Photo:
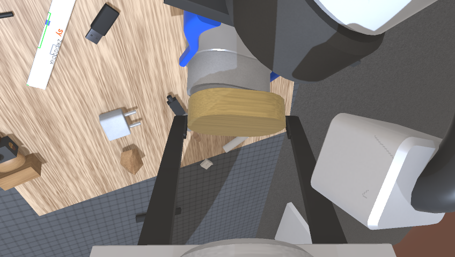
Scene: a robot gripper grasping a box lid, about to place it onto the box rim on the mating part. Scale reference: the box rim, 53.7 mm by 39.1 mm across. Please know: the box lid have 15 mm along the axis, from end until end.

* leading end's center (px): [236, 103]
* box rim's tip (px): [228, 96]
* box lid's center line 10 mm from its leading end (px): [236, 119]
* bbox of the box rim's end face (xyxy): [187, 83, 269, 106]
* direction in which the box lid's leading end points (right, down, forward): [0.00, -0.96, 0.28]
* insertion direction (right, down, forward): [0.03, -0.98, 0.19]
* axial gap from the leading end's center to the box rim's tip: 7 mm
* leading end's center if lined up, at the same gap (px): [228, 107]
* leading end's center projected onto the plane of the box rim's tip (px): [236, 91]
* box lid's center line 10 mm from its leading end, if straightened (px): [236, 119]
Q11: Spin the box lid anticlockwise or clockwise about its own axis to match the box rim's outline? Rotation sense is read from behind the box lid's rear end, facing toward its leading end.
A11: clockwise
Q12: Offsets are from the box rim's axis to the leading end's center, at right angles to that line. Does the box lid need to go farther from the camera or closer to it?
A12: Farther from the camera, by 9 mm.
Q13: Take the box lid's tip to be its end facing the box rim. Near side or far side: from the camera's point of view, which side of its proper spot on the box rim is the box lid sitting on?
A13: Near side
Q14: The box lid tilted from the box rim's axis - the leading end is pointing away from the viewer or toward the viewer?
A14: away
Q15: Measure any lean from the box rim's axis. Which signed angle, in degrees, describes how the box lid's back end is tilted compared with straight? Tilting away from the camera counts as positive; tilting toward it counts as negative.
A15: -5°
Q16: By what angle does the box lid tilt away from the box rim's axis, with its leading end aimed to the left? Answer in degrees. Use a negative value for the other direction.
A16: 2
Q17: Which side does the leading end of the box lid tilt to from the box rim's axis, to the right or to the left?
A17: left
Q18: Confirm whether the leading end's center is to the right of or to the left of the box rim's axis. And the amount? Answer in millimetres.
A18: 5 mm right
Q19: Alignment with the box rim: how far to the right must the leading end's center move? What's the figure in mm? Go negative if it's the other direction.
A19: -5
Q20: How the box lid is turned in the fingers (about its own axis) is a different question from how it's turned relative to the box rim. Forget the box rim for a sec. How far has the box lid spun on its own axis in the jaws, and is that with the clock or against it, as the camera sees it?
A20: 12 degrees with the clock
